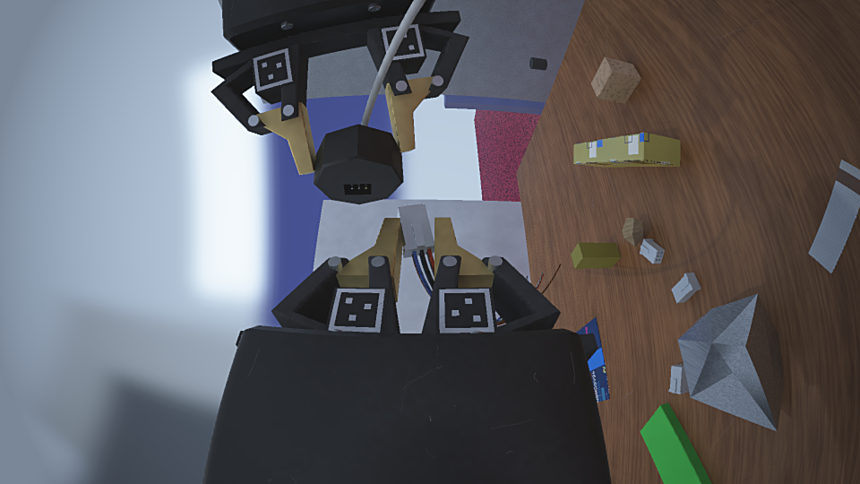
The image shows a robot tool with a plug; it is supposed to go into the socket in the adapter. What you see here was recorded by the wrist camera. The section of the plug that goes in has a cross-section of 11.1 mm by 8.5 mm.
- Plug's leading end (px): x=410, y=209
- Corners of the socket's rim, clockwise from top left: x=343, y=184, x=371, y=183, x=371, y=194, x=344, y=195
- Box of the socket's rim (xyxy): [343, 183, 371, 195]
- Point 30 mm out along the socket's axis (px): x=358, y=257
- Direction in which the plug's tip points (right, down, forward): [-0.22, -0.91, 0.34]
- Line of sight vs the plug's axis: 64 deg
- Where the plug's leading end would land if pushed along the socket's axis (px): x=409, y=190

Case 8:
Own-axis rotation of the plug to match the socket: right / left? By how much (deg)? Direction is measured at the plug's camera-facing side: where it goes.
Right, 2 deg

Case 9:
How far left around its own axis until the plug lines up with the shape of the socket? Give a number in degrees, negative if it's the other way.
-2

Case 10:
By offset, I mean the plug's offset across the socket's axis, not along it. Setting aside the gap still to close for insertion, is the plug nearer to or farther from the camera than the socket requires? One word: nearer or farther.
farther

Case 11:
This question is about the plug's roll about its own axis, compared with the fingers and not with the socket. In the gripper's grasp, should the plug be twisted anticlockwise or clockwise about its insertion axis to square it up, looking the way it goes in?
Anticlockwise

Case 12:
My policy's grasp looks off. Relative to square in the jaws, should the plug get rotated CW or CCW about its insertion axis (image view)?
CCW
